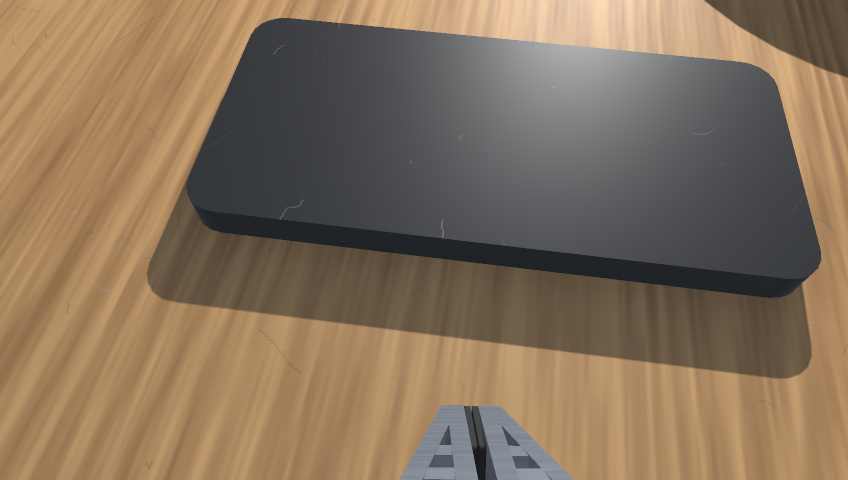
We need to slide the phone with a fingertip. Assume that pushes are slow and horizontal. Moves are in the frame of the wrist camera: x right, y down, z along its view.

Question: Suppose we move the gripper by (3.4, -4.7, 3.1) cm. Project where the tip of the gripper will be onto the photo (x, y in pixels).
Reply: (601, 202)

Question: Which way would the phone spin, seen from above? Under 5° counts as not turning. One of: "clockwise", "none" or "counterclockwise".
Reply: counterclockwise
